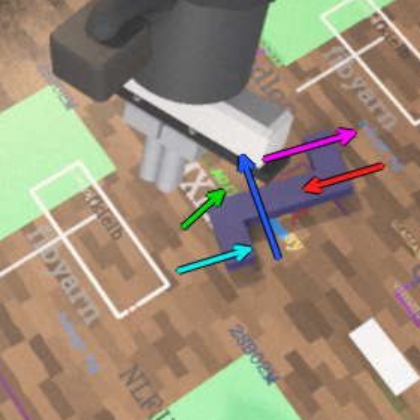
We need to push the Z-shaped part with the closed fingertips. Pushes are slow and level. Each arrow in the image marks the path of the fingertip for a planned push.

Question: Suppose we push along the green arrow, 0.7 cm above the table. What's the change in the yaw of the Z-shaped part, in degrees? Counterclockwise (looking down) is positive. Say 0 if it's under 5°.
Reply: -14
